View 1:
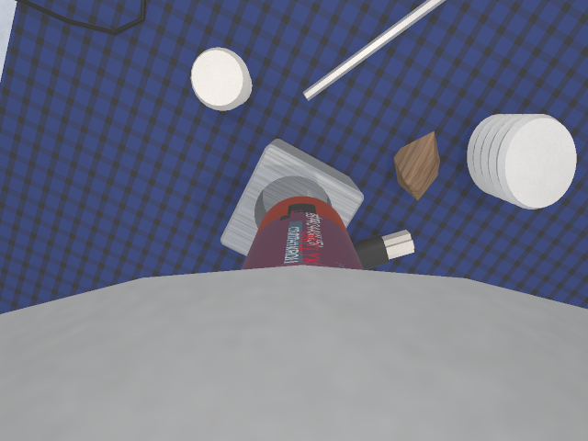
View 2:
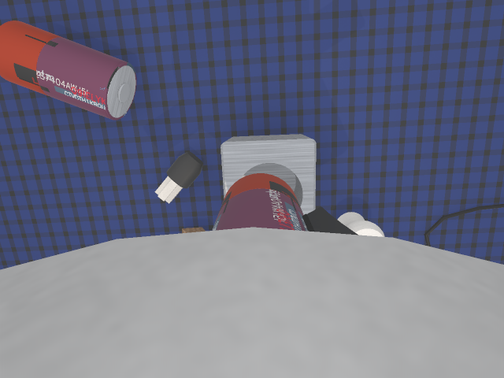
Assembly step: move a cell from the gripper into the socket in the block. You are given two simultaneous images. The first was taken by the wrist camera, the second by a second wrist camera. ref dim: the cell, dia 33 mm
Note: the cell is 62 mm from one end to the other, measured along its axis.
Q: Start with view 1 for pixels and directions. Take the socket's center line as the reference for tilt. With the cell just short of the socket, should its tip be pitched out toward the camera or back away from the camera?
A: Out toward the camera
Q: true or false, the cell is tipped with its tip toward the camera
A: false
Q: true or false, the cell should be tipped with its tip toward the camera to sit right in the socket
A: true
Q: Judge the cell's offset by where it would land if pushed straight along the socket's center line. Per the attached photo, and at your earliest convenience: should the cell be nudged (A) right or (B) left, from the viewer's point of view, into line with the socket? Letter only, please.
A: B
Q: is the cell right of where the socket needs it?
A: yes
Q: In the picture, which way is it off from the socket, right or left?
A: right
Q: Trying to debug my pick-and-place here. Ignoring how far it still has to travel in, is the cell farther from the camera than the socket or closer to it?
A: Farther
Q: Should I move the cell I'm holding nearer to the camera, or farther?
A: I should move it nearer.
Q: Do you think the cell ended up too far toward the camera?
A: No
